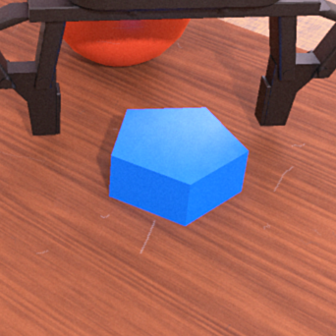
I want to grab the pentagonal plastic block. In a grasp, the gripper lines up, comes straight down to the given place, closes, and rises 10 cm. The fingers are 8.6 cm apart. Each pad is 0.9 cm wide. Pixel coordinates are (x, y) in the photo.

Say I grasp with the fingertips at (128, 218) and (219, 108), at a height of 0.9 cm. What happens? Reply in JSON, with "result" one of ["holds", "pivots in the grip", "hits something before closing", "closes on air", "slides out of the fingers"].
{"result": "holds"}
